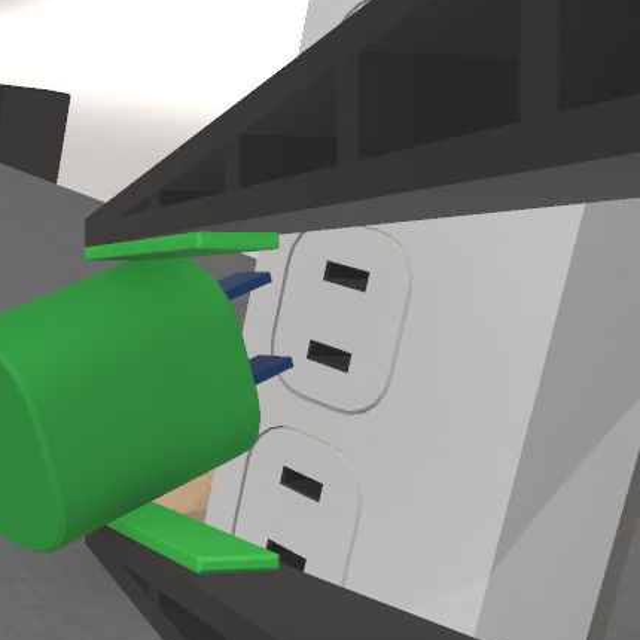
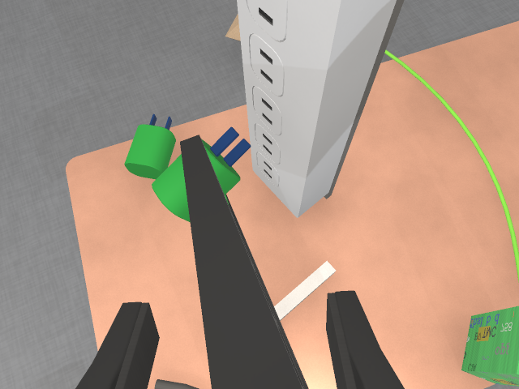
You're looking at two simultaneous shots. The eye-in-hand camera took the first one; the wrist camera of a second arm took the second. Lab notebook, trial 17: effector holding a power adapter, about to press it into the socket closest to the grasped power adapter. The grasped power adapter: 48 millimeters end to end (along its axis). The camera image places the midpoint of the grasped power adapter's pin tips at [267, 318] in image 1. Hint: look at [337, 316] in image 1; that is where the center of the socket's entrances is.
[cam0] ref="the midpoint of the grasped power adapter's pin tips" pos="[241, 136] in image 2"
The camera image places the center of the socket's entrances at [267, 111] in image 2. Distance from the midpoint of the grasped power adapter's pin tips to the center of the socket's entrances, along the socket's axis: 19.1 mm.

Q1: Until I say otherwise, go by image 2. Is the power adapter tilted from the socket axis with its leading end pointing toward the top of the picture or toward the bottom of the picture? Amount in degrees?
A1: 9 deg up

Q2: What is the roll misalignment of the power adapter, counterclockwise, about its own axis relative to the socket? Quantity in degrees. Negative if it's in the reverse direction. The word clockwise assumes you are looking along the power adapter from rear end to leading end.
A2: 14

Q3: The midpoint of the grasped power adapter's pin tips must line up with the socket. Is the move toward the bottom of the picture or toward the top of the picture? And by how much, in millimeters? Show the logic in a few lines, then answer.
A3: Leading end at [241, 136], socket at [267, 111]
Gap along the axis ≈ 19.1 mm
Pushed straight in, it lands at [271, 115]
Its miss has a component of 5.1 px toward the bottom of the picture
Scale that way ≈ 1.99 px/mm
Offset = 5.1 / 1.99 = 2.6 mm
So: 2.6 mm up

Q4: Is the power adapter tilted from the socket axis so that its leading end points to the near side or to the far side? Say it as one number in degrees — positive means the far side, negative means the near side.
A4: -18

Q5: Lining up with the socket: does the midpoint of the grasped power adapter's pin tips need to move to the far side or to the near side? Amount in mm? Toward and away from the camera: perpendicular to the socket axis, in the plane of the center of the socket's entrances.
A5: 2.1 mm to the far side
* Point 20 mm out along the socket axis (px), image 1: [245, 317]
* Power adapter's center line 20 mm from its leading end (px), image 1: [161, 366]
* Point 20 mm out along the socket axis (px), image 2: [236, 133]
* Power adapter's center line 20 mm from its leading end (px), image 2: [213, 164]
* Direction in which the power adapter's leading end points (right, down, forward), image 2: [0.71, -0.69, -0.10]
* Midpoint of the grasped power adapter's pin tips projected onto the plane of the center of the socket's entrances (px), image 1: [355, 317]
